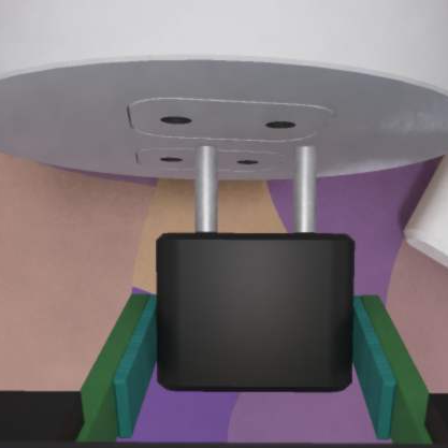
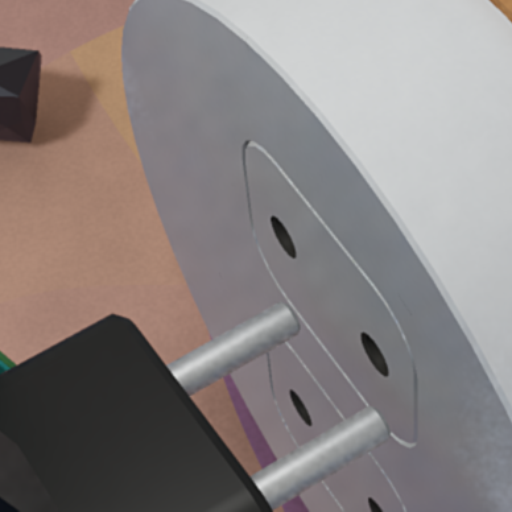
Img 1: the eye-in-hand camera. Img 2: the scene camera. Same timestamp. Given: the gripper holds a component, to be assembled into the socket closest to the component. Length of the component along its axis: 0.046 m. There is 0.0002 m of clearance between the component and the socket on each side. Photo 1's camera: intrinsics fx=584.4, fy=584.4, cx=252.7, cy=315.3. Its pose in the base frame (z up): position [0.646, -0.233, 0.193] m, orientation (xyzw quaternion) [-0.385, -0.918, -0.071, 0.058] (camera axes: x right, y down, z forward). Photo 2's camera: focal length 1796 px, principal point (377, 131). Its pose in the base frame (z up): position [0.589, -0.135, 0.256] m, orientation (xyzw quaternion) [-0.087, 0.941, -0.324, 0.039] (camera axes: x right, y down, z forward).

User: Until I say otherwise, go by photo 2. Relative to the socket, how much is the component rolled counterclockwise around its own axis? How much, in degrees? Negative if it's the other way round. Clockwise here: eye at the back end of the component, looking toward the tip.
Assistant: 9
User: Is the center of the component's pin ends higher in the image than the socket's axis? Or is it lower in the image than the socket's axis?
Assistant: lower
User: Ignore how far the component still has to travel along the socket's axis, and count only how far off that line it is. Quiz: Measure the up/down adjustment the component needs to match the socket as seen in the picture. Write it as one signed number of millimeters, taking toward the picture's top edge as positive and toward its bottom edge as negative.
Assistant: +7.5 mm
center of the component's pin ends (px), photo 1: (255, 145)
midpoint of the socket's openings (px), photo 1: (229, 122)
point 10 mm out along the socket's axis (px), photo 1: (229, 178)
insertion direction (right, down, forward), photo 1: [0.01, -1.00, -0.09]
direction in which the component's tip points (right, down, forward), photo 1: [0.01, -1.00, -0.09]
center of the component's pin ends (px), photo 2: (335, 367)
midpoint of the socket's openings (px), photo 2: (327, 294)
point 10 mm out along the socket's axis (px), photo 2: (252, 337)
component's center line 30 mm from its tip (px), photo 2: (100, 503)
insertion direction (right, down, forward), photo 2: [0.83, -0.44, 0.33]
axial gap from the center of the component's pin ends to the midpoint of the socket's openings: 2.9 mm
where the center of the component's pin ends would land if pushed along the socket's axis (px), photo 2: (357, 354)
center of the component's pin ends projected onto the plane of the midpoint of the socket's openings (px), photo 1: (255, 130)
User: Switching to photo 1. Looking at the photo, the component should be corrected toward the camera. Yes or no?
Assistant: Yes
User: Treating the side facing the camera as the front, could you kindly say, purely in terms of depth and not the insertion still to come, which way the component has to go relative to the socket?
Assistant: Toward the front
